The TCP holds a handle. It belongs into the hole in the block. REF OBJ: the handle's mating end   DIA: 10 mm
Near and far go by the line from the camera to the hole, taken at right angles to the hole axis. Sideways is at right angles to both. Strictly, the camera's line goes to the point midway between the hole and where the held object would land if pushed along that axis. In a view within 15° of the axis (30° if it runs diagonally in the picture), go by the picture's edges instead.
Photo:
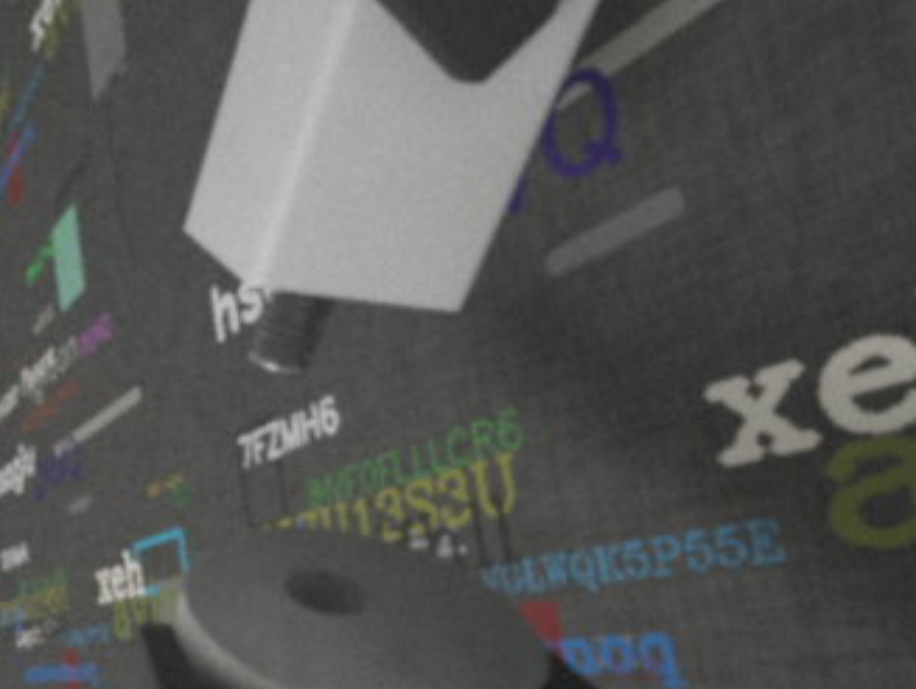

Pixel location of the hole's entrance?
(325, 591)
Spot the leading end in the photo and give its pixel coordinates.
(277, 361)
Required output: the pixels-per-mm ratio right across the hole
7.8
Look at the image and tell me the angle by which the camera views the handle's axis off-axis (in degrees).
73°
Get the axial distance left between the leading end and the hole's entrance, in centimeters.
2.1 cm
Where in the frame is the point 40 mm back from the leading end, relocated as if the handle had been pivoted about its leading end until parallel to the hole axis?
(336, 92)
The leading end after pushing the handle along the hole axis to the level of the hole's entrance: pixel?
(252, 477)
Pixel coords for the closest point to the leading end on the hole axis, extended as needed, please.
(362, 457)
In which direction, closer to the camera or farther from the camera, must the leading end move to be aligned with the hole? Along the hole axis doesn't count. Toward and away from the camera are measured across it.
Closer
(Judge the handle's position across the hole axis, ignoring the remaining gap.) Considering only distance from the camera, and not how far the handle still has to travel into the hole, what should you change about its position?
Move it closer to the camera
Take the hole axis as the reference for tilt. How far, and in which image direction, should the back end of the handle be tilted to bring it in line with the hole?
7° to the left
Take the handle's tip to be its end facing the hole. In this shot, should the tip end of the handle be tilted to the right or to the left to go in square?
It should be tilted to the right.
